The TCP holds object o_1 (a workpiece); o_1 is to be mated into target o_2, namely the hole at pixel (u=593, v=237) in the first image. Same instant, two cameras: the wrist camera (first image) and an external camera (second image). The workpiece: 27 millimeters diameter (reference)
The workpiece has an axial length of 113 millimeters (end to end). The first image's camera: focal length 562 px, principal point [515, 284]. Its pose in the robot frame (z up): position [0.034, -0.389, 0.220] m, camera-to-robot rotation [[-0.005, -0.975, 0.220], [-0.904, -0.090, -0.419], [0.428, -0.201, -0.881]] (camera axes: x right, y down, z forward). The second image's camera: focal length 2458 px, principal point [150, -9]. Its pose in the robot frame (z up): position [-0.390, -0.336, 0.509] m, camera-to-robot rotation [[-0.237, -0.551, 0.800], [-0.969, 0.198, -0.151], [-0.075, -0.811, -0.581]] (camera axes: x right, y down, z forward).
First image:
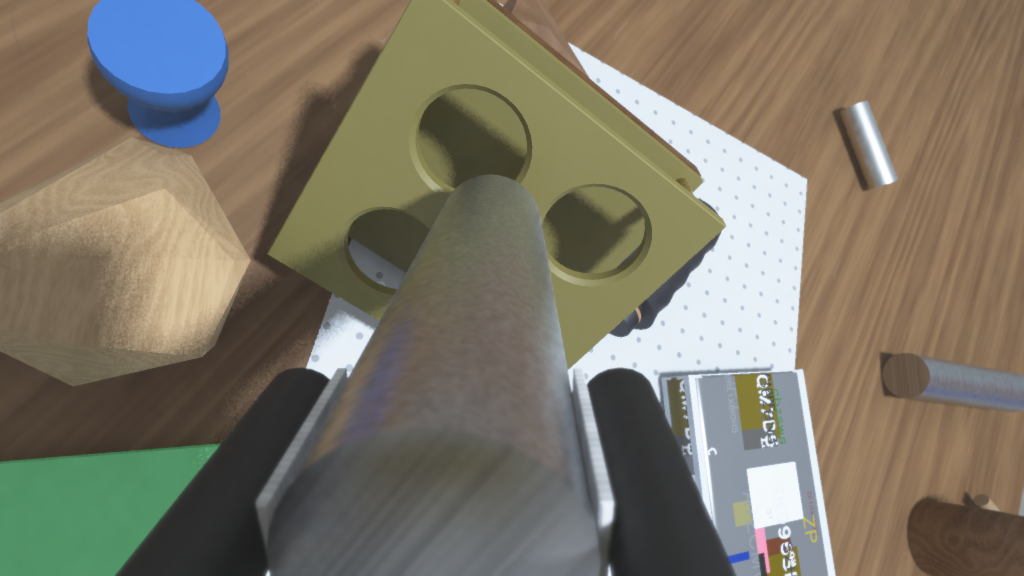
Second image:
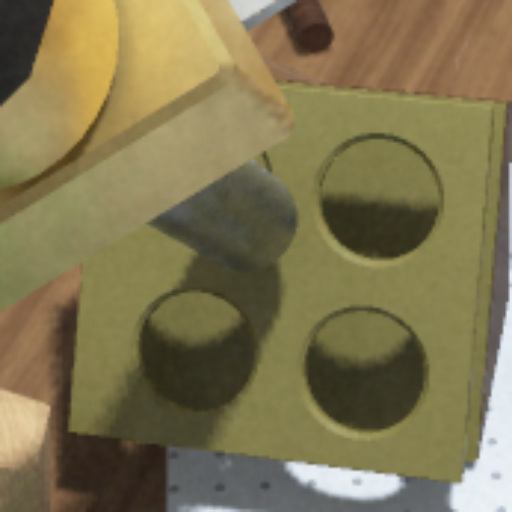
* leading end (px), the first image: [491, 224]
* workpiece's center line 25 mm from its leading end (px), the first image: [486, 251]
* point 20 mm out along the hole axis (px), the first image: [595, 271]
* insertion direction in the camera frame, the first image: [0.08, -0.54, 0.84]
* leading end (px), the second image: [247, 220]
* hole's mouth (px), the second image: [377, 200]
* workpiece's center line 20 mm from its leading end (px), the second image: [227, 207]
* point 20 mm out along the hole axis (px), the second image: [365, 205]
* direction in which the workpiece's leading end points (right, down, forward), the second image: [0.28, 0.24, 0.93]
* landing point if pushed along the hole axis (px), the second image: [260, 215]
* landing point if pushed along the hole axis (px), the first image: [498, 196]
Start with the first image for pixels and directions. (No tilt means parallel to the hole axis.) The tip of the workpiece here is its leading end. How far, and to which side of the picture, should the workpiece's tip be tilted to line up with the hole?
4° to the right
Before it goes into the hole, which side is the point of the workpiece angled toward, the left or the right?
It's angled toward the left.
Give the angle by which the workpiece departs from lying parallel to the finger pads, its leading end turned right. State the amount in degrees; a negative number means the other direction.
0
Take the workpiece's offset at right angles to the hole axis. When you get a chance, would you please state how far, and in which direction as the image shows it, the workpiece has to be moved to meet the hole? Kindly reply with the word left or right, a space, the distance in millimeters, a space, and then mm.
right 30 mm
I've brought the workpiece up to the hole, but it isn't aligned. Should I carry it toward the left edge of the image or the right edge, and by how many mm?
The right edge, 30 mm
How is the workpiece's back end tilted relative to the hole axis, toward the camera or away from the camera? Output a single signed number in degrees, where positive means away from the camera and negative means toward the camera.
-13
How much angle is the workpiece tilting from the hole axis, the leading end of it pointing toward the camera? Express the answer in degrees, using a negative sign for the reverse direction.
-13
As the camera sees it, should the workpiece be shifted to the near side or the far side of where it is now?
the far side
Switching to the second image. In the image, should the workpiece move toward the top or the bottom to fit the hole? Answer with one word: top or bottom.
top
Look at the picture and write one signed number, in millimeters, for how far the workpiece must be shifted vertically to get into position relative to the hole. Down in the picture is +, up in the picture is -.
-4 mm
